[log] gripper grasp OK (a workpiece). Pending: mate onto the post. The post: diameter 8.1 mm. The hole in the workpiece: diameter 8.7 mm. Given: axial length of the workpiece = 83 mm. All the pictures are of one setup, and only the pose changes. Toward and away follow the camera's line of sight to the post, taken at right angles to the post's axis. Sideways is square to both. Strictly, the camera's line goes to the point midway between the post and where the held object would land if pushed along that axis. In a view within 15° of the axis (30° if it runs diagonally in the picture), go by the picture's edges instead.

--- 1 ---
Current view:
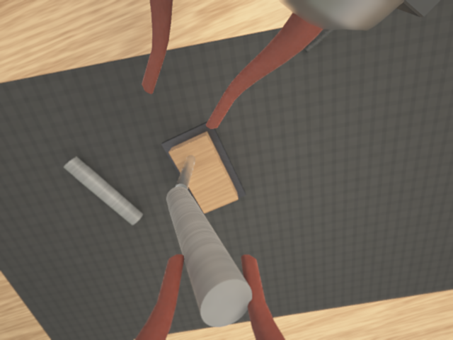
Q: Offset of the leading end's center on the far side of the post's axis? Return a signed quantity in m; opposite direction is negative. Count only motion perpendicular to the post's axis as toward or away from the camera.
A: 0.0000
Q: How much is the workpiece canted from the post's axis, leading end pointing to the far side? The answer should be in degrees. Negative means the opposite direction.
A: 13
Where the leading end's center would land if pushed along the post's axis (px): [181, 189]

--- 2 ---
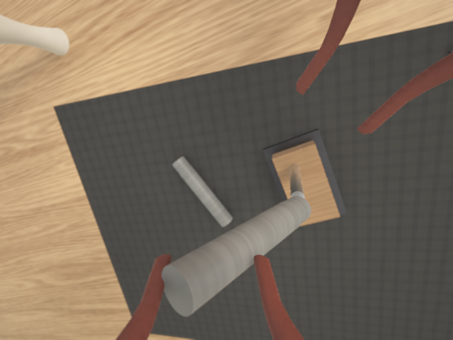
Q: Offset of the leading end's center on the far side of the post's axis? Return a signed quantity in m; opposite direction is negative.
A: 0.0000
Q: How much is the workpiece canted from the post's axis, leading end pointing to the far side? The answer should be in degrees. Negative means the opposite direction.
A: 11
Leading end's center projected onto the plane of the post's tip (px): [297, 197]

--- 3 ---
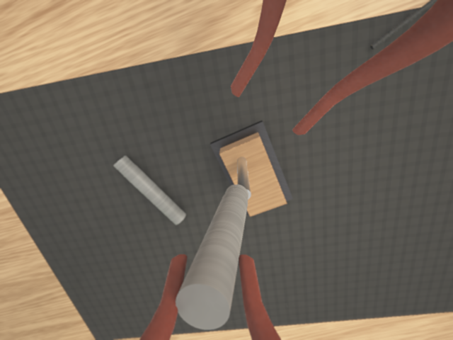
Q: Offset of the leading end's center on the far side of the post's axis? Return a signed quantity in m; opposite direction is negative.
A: -0.0006
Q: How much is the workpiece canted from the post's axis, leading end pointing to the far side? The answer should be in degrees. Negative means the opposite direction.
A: 9
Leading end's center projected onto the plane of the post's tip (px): [236, 194]

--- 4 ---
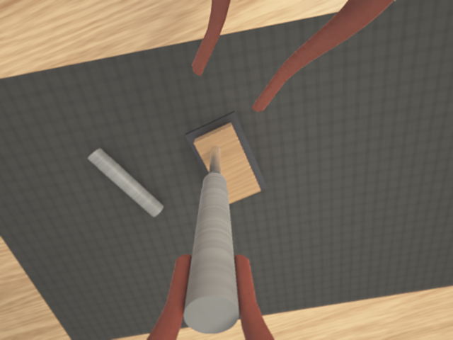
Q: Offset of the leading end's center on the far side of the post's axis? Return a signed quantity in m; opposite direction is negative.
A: 0.0000
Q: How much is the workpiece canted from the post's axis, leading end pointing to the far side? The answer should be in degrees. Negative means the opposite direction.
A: 0
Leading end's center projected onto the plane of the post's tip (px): [214, 176]

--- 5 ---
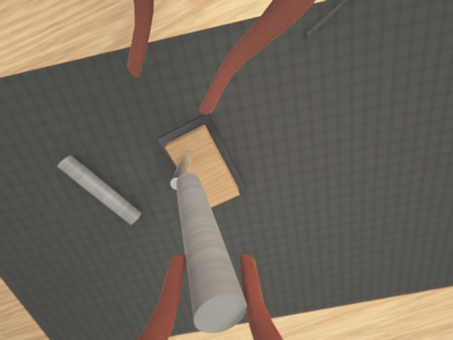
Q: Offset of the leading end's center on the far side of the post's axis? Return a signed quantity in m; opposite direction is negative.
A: -0.0039
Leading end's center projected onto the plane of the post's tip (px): [188, 181]

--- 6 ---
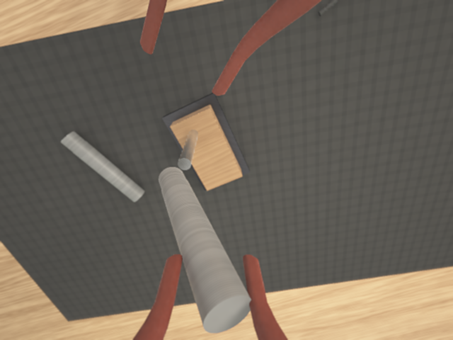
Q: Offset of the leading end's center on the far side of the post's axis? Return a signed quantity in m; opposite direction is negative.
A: 0.0054
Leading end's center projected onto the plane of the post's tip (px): [174, 169]
